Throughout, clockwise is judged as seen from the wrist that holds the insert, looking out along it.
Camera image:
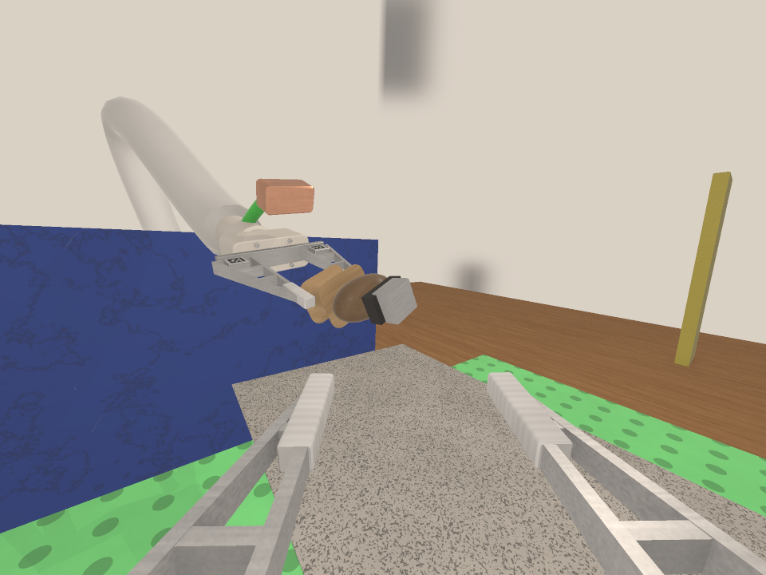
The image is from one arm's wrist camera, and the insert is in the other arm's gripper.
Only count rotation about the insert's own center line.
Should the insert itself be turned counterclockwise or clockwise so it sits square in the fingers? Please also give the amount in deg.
counterclockwise, 16°
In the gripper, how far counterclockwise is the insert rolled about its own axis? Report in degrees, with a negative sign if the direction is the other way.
-16
